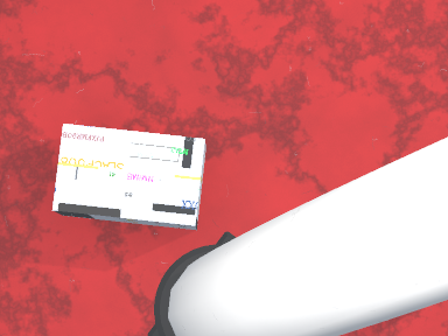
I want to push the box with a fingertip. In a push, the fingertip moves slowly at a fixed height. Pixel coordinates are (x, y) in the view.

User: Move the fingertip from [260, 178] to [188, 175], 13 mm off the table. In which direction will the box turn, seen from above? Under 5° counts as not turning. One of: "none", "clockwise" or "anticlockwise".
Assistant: none
